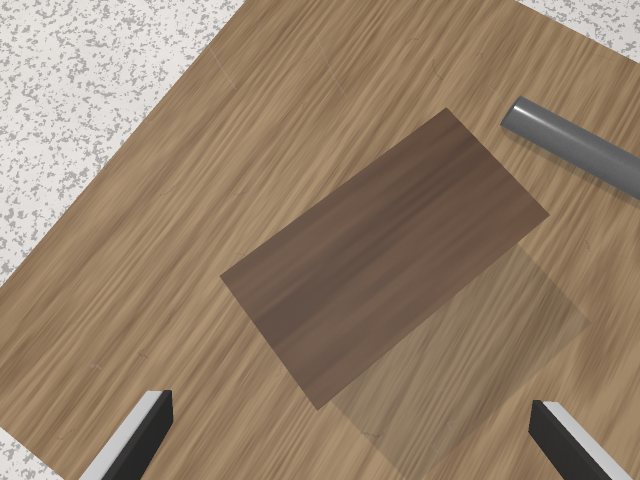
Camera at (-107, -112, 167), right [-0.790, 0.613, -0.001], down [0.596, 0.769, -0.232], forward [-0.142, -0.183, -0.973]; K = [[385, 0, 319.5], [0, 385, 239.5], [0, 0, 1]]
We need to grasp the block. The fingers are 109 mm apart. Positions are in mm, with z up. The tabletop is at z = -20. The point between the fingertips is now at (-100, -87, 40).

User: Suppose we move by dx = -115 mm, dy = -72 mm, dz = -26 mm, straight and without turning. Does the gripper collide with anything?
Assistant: Yes

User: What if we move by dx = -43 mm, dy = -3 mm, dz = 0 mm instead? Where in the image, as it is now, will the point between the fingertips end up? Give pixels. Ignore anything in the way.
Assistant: (449, 316)

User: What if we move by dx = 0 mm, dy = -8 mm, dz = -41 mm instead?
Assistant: (330, 373)
